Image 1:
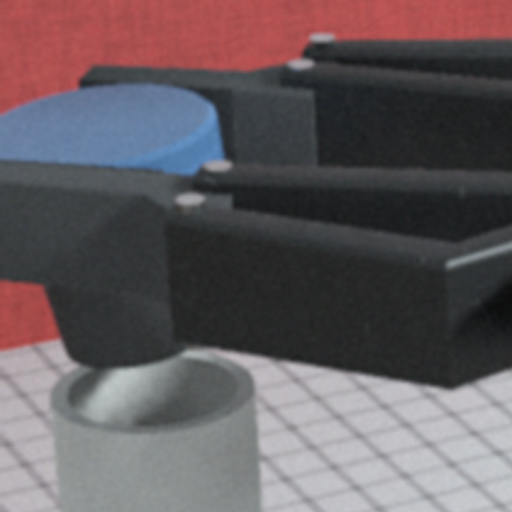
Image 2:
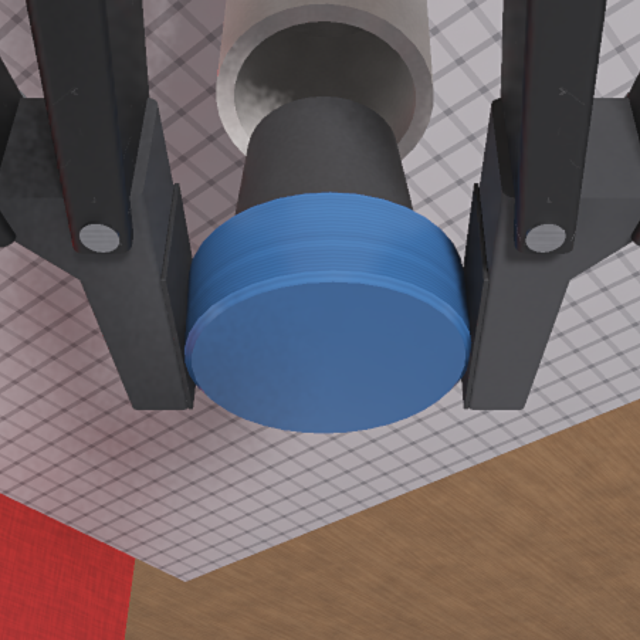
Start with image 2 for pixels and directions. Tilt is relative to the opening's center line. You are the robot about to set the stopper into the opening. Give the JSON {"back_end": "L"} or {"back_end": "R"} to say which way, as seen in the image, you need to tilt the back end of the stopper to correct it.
{"back_end": "L"}
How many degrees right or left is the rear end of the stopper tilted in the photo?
2° right.
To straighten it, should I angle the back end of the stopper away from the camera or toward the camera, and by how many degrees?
Toward the camera, 5 degrees
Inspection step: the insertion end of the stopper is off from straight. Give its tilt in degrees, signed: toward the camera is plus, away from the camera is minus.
5°
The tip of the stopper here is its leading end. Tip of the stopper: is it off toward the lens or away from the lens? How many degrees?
Toward the lens, 5°
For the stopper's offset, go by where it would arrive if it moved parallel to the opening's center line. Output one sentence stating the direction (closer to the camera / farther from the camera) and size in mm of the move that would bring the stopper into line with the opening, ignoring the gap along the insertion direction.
Move it 2.7 mm closer to the camera.
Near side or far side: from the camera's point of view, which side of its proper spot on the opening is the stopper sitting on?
Far side
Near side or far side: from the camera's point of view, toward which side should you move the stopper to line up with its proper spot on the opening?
Near side
